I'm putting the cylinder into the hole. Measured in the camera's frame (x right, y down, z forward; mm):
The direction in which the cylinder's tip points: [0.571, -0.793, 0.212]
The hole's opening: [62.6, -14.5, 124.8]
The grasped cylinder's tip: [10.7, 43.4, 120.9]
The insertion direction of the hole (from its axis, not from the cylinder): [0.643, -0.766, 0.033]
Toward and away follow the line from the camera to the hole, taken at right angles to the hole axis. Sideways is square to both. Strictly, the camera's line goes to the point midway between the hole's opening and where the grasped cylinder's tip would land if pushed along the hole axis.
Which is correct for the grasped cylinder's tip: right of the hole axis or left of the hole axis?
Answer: Left

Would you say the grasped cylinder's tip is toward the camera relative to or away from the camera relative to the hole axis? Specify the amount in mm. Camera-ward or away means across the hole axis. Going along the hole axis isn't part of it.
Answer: Toward, 2.0 mm

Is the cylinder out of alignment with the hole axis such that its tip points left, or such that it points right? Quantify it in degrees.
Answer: Left, 7°

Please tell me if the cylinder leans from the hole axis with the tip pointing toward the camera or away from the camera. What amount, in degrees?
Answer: Away, 9°
